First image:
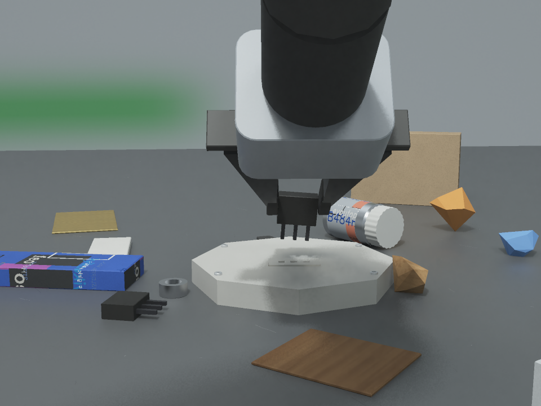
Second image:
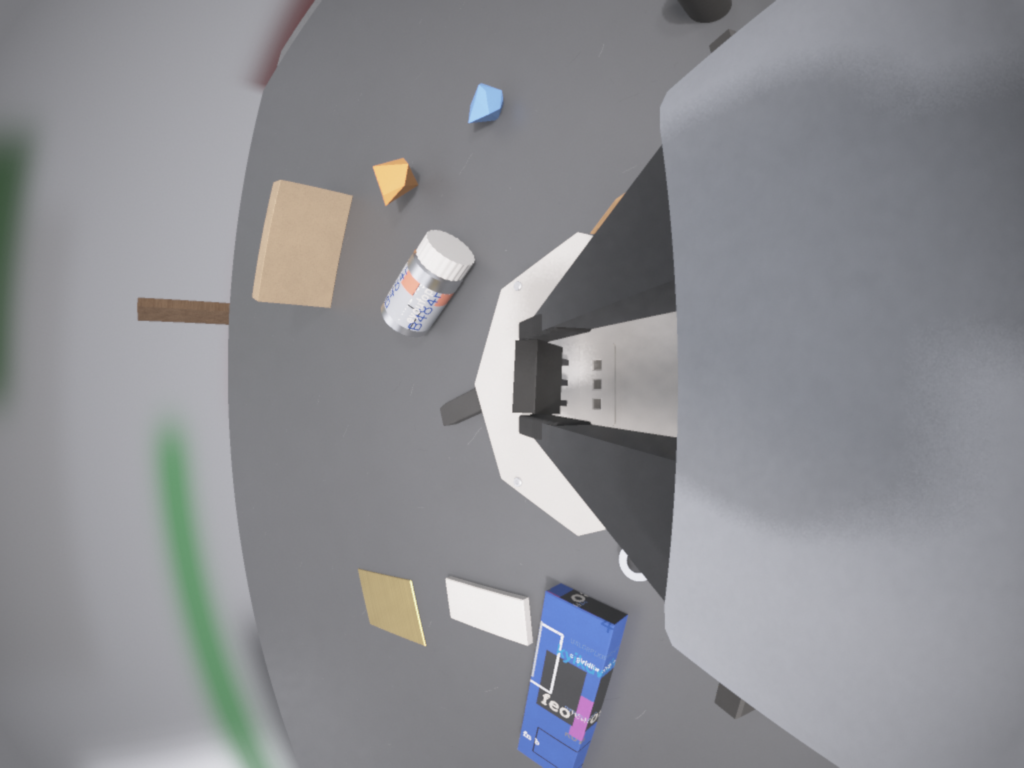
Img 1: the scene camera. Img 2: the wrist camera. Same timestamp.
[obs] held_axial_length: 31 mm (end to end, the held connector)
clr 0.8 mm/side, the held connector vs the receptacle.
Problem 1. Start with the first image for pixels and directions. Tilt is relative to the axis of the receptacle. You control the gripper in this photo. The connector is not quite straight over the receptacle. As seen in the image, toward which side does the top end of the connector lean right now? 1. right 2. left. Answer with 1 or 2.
1
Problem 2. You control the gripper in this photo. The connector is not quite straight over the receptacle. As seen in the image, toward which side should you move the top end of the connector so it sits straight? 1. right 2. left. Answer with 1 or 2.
2
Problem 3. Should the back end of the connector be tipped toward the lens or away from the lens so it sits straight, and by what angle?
Away from the lens, 10°
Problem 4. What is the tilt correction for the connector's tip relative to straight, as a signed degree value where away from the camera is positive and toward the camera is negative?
-10°
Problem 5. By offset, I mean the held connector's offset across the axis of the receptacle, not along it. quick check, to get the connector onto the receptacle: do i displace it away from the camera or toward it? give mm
toward the camera, 6.6 mm
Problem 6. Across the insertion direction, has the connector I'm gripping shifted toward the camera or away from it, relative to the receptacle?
It has shifted away from the camera.
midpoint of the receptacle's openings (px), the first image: [294, 261]
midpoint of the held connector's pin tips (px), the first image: [294, 239]
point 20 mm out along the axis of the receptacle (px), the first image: [294, 230]
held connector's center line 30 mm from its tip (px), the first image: [298, 195]
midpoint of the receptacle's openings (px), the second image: [596, 384]
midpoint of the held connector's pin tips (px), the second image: [565, 383]
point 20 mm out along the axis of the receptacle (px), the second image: [568, 384]
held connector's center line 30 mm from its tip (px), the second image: [525, 376]
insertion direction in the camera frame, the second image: [0.69, 0.00, 0.73]
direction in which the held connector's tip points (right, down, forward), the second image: [0.55, 0.07, 0.83]
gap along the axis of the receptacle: 12.9 mm
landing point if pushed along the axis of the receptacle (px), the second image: [583, 383]
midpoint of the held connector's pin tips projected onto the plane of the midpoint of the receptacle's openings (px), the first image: [294, 258]
